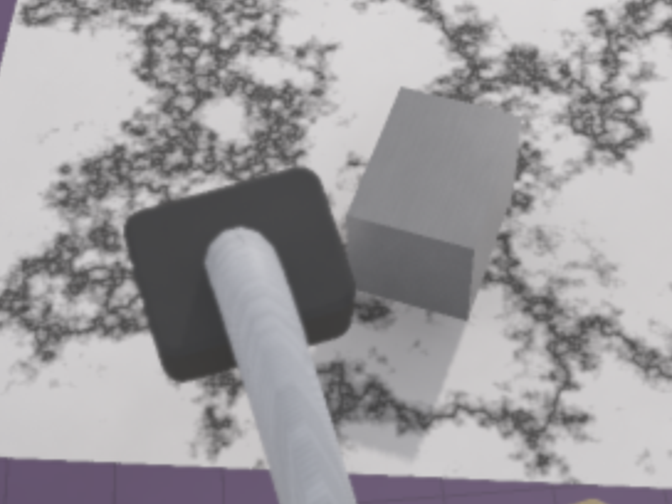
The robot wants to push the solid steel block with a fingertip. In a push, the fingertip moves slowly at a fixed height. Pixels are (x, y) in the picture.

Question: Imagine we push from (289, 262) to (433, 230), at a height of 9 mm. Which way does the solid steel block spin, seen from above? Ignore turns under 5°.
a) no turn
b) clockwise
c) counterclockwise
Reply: c
